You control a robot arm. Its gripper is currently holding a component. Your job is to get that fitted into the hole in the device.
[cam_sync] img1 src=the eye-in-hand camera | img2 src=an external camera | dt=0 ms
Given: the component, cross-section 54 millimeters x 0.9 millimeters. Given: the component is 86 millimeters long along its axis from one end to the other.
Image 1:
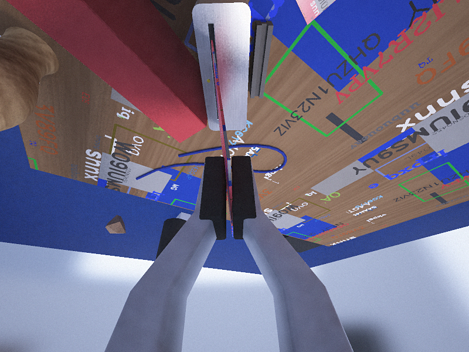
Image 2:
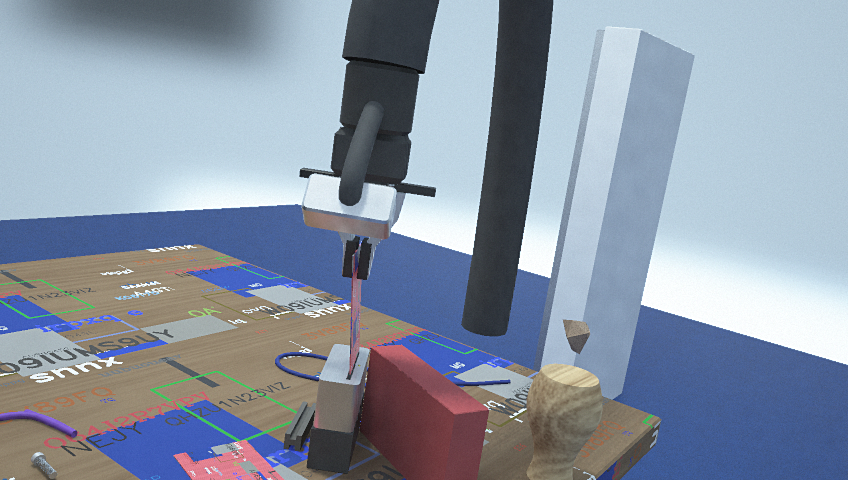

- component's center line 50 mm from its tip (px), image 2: (356, 296)
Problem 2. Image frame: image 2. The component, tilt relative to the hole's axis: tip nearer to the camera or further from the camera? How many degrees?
nearer, 1 degree
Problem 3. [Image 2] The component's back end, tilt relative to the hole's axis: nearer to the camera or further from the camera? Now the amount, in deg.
further, 1 degree
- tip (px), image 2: (354, 361)
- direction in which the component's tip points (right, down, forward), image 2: [-0.04, 0.98, 0.19]
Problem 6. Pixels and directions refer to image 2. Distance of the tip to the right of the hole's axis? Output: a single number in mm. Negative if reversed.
+0.6
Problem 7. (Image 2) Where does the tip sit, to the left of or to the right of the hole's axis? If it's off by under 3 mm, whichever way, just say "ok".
ok
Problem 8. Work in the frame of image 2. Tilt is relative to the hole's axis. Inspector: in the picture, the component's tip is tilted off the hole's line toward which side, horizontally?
Right
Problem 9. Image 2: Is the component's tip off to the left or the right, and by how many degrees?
The right, 6°
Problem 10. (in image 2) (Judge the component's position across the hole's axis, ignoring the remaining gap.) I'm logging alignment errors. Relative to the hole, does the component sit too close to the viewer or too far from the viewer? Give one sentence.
It sits too far from the viewer.
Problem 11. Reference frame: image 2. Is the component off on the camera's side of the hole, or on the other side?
the other side
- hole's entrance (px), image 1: (215, 80)
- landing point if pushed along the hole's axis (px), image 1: (216, 89)
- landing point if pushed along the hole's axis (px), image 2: (354, 362)
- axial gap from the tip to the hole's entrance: 0.5 mm
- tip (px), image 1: (216, 89)
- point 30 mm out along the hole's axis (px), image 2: (358, 326)
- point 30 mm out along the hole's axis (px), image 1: (213, 107)
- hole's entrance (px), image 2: (353, 364)
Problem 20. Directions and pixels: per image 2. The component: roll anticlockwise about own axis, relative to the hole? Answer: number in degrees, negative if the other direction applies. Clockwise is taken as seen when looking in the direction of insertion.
0
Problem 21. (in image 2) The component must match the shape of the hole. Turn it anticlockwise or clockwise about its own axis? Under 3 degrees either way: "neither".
neither
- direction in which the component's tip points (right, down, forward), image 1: [-0.12, -0.78, 0.61]
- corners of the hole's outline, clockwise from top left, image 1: (207, 23), (213, 23), (221, 119), (217, 119)
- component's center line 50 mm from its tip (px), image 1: (223, 143)
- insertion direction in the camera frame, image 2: [-0.15, 0.97, 0.20]
